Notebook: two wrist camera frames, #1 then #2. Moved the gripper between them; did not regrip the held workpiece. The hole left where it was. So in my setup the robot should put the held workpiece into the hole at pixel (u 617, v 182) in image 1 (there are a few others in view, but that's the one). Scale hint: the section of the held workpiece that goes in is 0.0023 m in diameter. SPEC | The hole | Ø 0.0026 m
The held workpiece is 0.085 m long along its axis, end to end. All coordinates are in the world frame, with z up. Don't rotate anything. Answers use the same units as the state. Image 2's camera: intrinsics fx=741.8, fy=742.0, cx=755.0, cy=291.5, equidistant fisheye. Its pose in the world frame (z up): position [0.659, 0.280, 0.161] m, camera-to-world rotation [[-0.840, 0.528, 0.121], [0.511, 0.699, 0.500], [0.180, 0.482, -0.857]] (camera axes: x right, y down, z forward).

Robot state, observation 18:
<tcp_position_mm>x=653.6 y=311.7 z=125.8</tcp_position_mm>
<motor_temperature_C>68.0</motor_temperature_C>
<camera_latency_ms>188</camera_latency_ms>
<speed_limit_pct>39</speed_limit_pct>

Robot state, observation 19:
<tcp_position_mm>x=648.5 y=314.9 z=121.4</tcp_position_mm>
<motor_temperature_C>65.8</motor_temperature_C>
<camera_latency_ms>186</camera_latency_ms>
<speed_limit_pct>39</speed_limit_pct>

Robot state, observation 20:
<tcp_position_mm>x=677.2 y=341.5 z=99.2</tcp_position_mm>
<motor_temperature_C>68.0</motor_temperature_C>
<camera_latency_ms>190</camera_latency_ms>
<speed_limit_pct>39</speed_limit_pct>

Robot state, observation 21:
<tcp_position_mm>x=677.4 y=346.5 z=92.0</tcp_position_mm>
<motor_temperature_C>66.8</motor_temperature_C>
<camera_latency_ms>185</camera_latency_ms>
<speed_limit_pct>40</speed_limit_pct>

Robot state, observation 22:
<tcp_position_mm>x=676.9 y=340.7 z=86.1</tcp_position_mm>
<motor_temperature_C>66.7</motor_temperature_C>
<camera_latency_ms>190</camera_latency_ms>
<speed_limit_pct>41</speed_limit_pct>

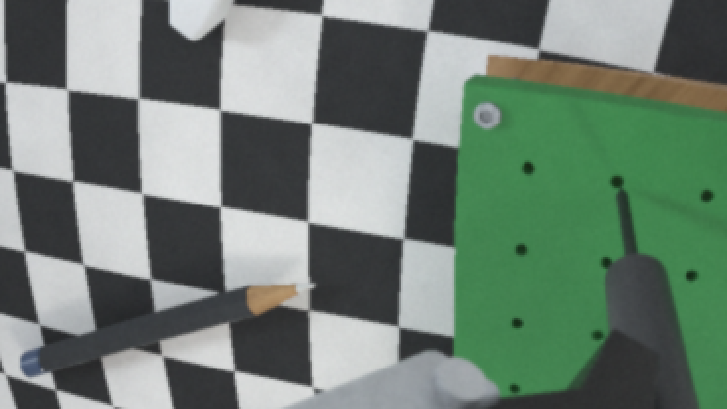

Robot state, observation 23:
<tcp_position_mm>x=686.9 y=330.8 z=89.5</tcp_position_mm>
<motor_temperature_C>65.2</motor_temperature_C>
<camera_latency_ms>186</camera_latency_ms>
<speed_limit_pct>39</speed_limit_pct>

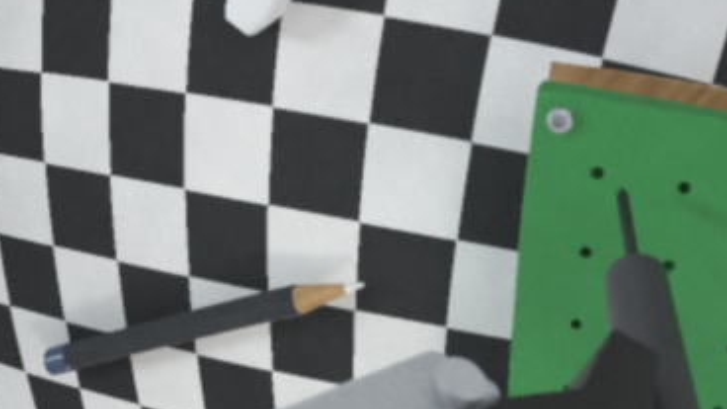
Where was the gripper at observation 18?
x=653.6 y=311.7 z=125.8
